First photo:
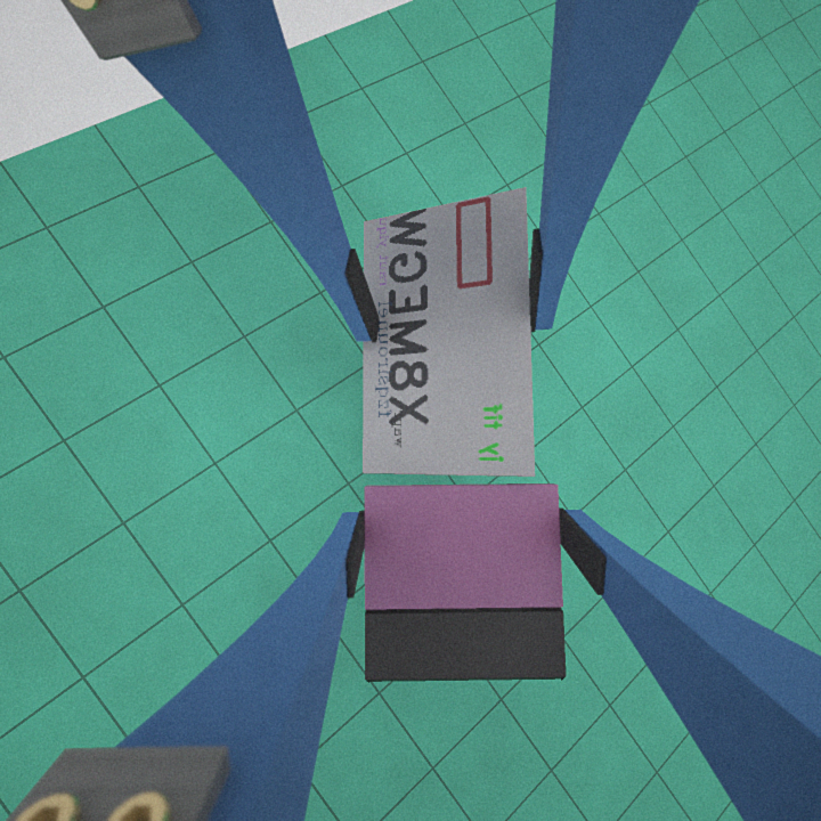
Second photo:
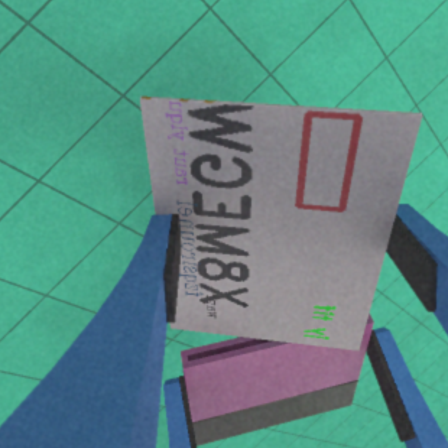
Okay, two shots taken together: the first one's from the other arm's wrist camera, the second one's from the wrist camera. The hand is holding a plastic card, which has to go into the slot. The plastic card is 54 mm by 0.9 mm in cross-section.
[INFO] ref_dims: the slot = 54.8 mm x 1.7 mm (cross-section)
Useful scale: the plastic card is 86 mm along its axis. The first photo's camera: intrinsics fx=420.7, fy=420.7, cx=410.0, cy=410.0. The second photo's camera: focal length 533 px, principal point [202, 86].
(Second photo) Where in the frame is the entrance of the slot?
[278, 336]
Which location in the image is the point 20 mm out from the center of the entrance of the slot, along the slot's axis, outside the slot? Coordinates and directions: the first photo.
[458, 419]
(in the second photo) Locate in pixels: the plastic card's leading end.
[262, 338]
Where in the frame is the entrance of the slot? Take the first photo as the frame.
[460, 485]
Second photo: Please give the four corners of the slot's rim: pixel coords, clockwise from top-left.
[189, 354], [361, 313], [364, 319], [190, 360]
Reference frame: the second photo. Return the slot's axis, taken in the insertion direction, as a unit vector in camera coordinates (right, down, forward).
[0.04, 0.80, 0.59]
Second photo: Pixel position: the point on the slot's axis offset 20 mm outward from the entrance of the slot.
[281, 298]
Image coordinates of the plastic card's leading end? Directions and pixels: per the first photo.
[442, 474]
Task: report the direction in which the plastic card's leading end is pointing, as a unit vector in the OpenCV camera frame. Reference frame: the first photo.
[0.01, 1.00, -0.09]
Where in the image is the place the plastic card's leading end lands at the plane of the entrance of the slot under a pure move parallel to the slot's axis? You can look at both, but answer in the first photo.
[443, 485]
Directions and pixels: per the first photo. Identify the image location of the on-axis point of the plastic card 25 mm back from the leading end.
[441, 393]
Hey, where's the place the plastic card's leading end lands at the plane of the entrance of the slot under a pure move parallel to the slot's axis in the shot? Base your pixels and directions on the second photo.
[262, 343]
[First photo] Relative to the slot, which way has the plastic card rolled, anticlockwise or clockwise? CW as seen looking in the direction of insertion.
Clockwise
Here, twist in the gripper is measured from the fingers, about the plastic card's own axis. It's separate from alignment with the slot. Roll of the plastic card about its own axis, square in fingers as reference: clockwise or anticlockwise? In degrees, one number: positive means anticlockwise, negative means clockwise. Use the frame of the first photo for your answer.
-9
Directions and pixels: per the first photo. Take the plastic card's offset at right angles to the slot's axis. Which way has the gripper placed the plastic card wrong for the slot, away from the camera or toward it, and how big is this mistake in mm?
Toward the camera, 1.5 mm.
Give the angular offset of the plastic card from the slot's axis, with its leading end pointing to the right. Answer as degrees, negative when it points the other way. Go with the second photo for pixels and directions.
0
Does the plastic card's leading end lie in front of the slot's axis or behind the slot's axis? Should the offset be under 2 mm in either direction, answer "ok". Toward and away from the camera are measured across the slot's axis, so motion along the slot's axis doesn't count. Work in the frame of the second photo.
In front
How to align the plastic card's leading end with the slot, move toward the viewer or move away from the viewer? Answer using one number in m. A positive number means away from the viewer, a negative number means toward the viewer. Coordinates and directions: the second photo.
0.0029
